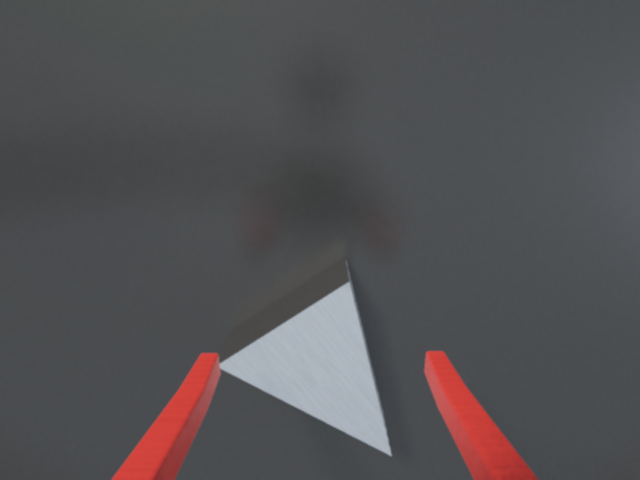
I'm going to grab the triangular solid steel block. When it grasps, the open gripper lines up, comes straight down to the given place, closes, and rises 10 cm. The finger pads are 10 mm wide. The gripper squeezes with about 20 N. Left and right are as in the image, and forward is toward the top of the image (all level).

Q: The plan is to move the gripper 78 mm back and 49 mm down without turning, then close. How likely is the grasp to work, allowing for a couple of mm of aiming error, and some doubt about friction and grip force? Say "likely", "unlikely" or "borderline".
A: unlikely
